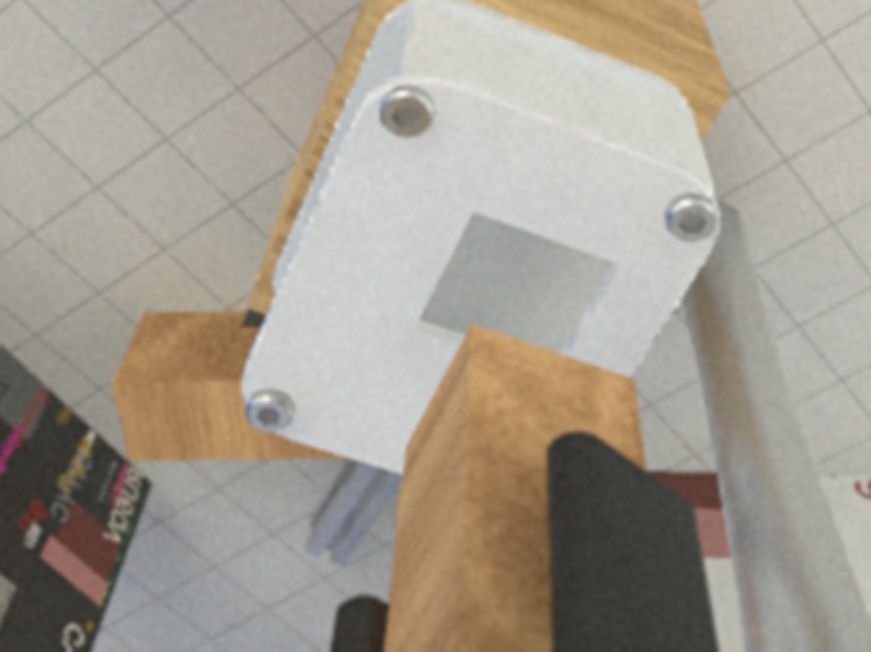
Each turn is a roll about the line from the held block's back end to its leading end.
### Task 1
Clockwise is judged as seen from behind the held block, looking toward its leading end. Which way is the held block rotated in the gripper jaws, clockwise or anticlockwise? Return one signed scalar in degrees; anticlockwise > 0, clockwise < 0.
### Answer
19
